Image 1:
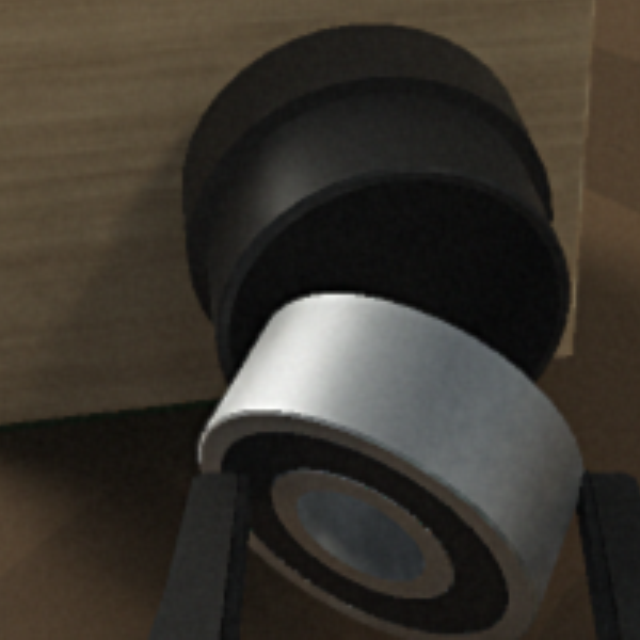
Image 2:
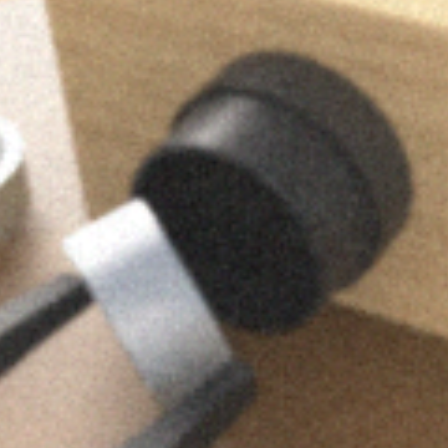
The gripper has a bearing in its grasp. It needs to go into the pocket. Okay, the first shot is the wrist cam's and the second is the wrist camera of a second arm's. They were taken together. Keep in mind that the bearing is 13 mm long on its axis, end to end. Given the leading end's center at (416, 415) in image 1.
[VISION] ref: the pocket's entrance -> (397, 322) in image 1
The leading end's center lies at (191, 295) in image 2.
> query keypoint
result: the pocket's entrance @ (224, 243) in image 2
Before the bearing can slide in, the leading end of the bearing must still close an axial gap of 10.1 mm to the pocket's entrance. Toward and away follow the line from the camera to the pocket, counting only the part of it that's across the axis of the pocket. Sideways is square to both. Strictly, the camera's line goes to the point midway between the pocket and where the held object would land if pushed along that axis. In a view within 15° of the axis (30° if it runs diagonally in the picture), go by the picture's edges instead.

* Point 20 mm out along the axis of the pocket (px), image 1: (439, 472)
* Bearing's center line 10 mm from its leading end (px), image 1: (373, 508)
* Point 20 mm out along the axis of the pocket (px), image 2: (152, 320)
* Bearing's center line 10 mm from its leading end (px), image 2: (133, 327)
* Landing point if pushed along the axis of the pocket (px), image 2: (226, 257)
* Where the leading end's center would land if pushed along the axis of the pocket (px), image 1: (397, 344)
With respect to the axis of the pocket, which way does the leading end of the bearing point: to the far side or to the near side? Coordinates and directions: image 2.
Near side
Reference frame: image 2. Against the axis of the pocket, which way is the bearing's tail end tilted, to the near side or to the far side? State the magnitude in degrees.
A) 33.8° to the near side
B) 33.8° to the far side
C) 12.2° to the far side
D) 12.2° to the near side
B
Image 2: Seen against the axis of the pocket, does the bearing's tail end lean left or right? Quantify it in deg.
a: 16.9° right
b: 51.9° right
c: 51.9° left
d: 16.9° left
d
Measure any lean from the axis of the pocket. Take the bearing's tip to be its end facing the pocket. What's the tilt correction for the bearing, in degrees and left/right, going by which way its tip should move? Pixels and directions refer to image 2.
16.9° left
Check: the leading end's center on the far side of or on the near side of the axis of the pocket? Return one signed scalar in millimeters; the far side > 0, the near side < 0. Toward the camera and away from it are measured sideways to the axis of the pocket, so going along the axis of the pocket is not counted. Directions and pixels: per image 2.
+2.2
